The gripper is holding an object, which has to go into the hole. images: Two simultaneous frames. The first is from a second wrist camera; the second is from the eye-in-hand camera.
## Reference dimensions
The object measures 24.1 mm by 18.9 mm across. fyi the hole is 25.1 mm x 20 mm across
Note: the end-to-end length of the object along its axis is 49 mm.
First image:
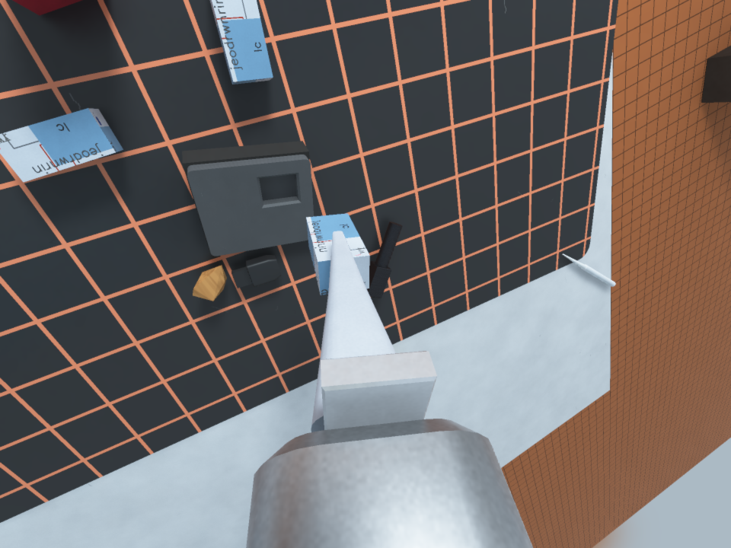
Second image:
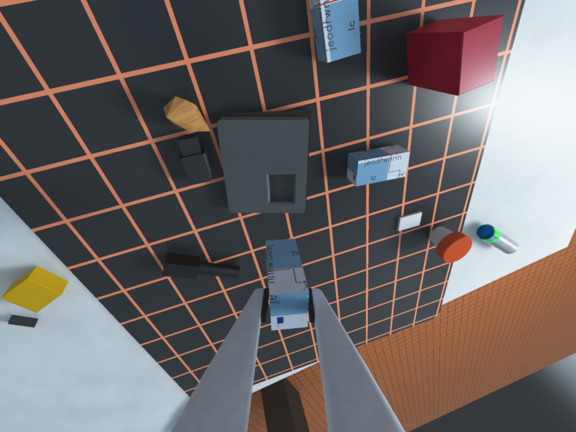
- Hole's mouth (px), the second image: (281, 189)
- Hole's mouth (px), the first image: (280, 190)
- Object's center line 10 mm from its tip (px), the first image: (330, 237)
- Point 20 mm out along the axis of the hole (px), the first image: (285, 203)
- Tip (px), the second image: (280, 255)
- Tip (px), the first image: (328, 230)
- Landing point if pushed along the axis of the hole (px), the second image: (282, 207)

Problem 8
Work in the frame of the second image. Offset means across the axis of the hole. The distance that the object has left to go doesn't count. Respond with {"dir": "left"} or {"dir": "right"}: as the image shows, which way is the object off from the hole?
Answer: {"dir": "right"}

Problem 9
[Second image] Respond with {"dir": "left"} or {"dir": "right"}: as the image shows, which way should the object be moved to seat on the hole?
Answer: {"dir": "left"}
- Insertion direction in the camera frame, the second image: [0.00, -0.55, 0.83]
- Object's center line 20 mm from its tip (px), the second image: (283, 274)
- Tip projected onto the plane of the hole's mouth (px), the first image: (303, 186)

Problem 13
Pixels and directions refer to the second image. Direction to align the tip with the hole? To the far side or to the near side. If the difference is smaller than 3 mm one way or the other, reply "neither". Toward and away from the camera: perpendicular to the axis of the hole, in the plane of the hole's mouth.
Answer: Near side

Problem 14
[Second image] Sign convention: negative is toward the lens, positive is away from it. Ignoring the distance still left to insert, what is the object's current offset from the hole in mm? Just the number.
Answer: 17
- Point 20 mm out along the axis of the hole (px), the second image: (280, 202)
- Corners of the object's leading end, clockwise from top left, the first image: (306, 217), (347, 213), (348, 242), (308, 246)

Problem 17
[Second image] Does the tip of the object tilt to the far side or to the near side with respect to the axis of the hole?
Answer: Far side

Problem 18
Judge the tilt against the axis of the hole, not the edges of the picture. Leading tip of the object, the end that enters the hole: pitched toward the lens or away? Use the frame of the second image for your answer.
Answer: Away

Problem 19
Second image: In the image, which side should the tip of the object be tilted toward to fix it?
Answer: Right

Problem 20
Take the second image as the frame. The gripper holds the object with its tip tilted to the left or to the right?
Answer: The tip is tilted to the left.

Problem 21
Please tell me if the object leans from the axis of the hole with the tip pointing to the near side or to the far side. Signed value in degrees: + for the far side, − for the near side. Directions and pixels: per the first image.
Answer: 8.6

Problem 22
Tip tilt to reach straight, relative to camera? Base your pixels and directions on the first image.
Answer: 8.6° toward the camera.
